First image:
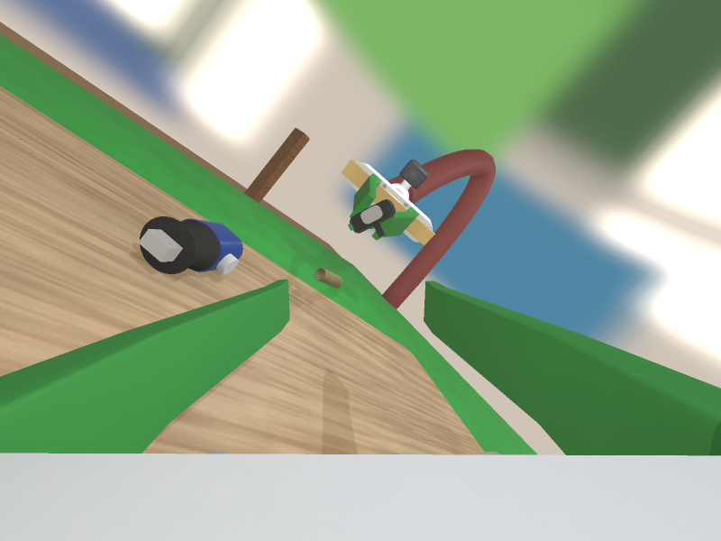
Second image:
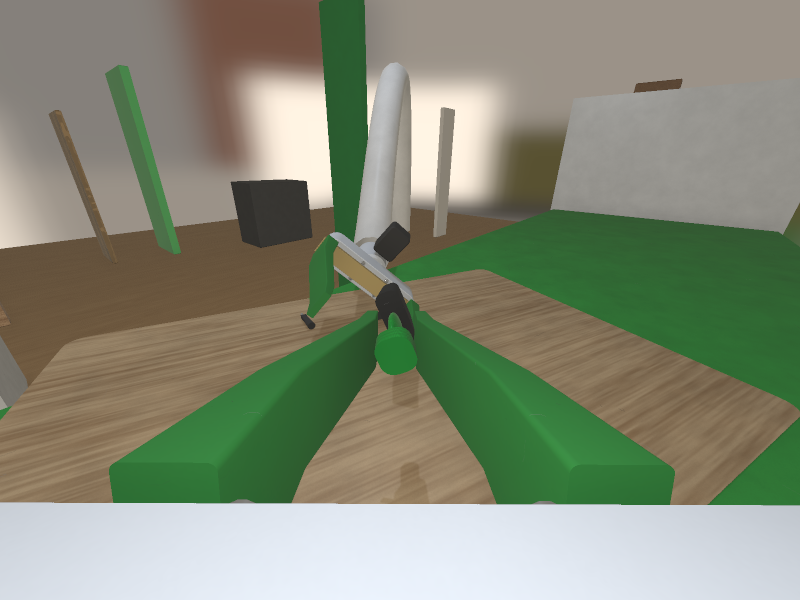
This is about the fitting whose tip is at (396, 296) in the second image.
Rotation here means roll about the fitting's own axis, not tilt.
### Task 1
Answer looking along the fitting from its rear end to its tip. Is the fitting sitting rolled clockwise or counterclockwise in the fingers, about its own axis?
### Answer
Counterclockwise
